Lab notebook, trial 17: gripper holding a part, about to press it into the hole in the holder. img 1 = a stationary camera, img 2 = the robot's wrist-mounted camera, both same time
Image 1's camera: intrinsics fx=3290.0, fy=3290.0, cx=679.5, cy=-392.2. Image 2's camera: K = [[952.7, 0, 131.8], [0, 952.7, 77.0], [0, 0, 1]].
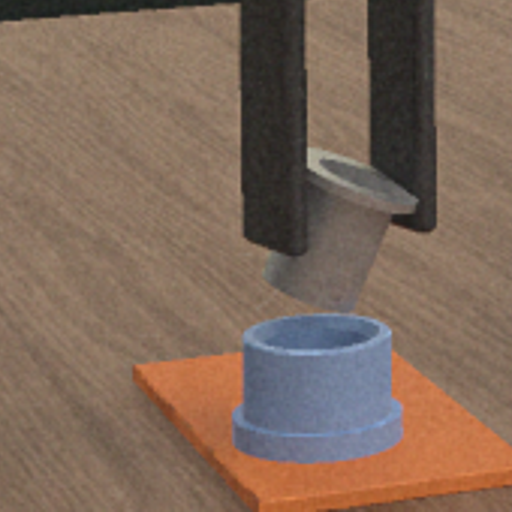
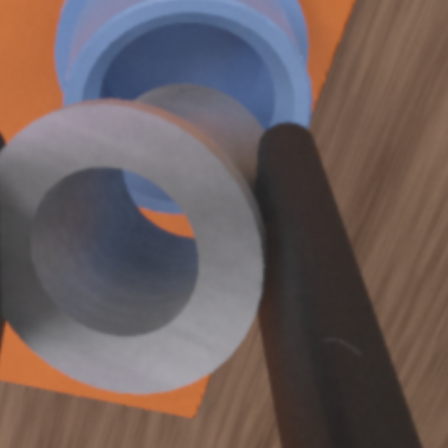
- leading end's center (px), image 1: [307, 290]
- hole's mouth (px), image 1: [316, 332]
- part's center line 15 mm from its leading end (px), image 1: [338, 217]
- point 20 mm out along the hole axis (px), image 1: [315, 227]
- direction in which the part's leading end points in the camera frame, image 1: [-0.38, 0.92, 0.01]
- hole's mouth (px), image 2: [187, 111]
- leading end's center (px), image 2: [189, 170]
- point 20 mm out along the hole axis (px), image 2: [199, 211]
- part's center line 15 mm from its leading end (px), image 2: [144, 218]
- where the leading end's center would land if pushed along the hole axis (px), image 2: [185, 136]
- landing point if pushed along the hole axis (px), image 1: [308, 328]
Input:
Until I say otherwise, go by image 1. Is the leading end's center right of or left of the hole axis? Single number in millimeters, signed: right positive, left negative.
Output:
-1.5
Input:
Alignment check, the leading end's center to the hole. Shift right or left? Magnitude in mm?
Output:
1.5 mm right
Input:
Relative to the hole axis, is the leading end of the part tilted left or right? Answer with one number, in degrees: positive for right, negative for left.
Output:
-23
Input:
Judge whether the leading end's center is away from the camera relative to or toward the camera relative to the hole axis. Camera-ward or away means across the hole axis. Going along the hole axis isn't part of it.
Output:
away
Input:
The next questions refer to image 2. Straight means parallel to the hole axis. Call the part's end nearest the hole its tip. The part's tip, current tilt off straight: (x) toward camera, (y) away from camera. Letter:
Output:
y
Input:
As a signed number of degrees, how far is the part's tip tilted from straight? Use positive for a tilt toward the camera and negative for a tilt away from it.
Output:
-15°
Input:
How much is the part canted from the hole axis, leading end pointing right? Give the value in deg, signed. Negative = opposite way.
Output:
17
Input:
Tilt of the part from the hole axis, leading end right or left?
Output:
right
